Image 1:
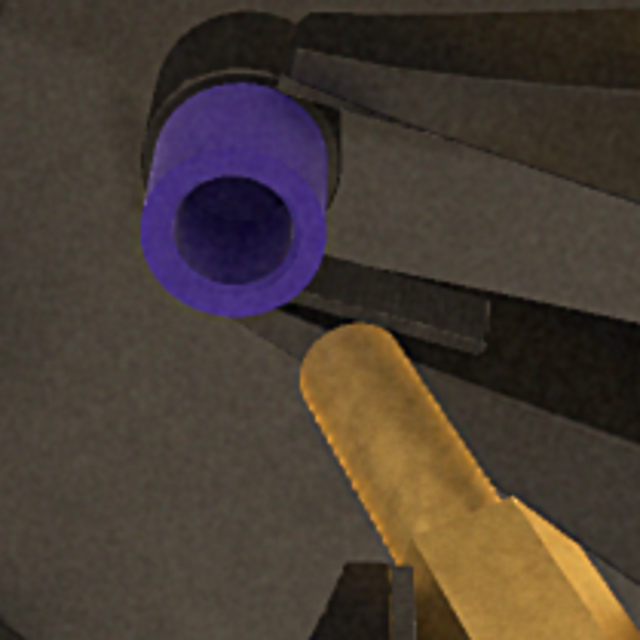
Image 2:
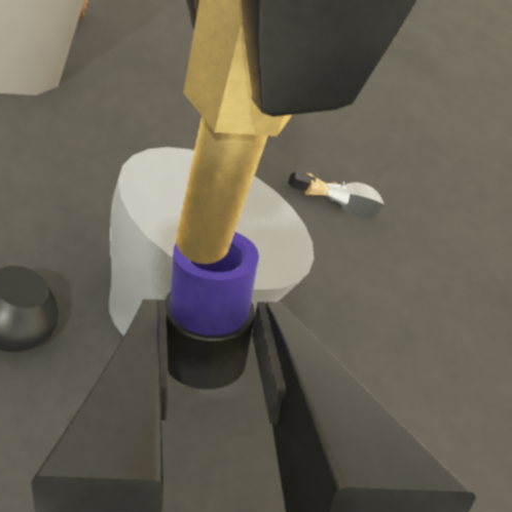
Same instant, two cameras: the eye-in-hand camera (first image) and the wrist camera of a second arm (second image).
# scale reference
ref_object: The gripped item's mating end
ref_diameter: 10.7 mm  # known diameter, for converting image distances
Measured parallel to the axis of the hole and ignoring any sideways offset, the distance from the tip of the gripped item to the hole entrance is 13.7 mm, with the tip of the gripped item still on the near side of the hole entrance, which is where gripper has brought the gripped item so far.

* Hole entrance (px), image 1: (232, 234)
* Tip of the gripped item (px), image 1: (350, 370)
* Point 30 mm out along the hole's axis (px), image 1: (215, 381)
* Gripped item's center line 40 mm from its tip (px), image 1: (493, 605)
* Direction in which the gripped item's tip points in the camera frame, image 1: [-0.22, -0.55, 0.80]
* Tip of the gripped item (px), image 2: (202, 241)
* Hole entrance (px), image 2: (215, 252)
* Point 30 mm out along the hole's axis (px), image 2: (230, 133)
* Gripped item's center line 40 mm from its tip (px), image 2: (247, 80)
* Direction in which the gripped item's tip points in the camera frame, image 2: [-0.03, 0.51, 0.86]
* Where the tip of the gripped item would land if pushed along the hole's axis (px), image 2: (197, 292)
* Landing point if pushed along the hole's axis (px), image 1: (350, 305)
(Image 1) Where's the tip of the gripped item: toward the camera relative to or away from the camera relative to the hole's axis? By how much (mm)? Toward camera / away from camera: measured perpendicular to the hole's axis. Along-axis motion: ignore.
Away, 7.6 mm
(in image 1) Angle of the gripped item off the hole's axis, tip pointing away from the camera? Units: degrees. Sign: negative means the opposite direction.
+1
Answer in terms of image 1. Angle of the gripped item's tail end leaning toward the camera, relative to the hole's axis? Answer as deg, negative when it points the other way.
+1
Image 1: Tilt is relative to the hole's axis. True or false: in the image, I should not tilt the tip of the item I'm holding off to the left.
True
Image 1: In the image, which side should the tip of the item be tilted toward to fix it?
Right
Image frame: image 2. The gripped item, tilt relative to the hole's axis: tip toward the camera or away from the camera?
Away
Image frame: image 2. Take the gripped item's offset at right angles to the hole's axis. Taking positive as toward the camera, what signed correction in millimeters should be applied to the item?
-14.6 mm
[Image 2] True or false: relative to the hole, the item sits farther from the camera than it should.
False
